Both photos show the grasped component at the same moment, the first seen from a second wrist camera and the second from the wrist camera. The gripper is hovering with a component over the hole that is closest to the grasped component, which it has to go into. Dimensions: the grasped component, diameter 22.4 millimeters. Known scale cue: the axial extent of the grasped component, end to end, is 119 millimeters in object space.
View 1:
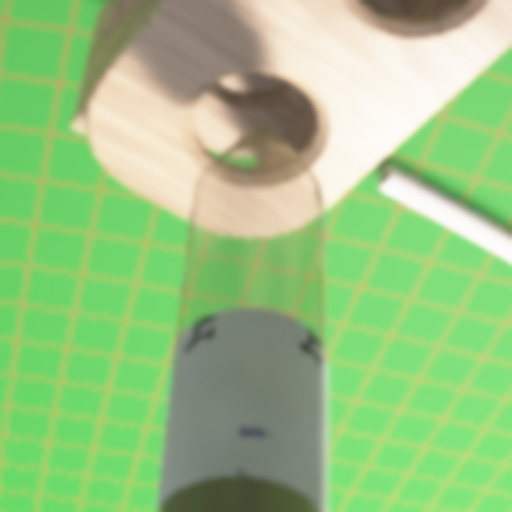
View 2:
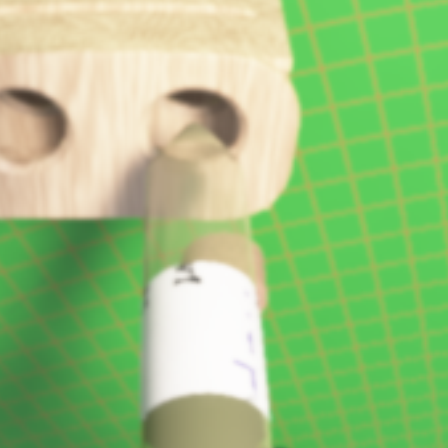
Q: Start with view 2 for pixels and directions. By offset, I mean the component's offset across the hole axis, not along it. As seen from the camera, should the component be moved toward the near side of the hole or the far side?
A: far
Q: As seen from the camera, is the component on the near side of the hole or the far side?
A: near
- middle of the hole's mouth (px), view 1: [256, 130]
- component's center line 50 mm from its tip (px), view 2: [198, 269]
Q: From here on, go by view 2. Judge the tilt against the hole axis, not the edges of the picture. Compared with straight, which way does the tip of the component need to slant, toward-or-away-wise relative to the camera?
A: Away from the camera
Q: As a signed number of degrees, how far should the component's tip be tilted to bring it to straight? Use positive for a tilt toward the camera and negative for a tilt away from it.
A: -2°
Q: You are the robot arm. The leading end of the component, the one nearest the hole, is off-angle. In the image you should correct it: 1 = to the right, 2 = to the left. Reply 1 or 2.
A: 1
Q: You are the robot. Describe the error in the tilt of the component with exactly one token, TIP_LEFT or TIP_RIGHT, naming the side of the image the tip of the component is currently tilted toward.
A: TIP_LEFT
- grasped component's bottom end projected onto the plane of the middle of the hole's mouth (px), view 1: [261, 133]
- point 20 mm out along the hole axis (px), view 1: [257, 192]
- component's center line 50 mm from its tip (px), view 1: [252, 317]
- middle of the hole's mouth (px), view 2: [193, 132]
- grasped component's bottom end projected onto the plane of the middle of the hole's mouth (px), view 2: [193, 128]
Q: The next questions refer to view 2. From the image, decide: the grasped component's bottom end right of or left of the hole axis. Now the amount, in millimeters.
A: 0 mm
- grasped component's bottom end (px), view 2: [193, 131]
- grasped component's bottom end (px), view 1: [261, 136]
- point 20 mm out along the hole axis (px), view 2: [192, 178]
